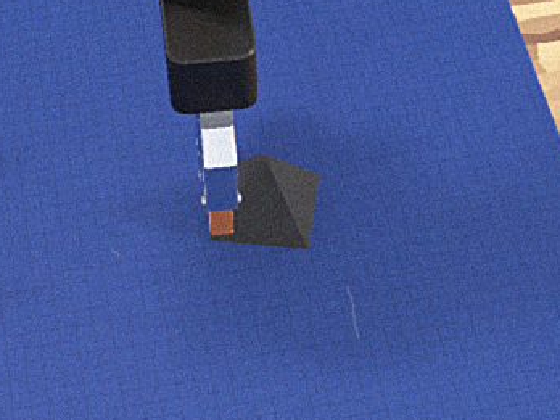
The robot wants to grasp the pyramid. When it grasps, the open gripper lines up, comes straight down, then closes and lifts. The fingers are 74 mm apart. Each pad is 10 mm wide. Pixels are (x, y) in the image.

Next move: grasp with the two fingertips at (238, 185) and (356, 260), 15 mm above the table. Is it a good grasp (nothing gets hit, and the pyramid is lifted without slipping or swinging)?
No
